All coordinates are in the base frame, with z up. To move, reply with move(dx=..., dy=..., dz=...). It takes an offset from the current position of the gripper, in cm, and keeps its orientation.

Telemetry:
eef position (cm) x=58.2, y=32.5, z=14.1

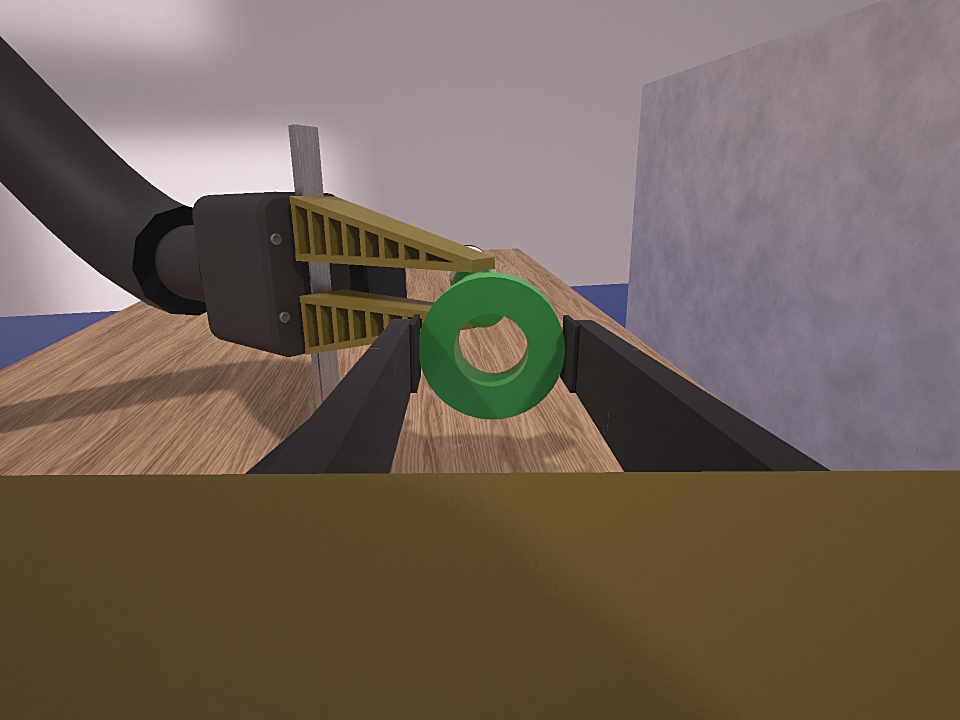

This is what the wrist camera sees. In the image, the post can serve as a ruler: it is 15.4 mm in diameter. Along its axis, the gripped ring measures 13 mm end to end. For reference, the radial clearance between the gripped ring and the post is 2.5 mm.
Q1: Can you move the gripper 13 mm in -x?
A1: move(dx=-1.3, dy=0.0, dz=0.0)
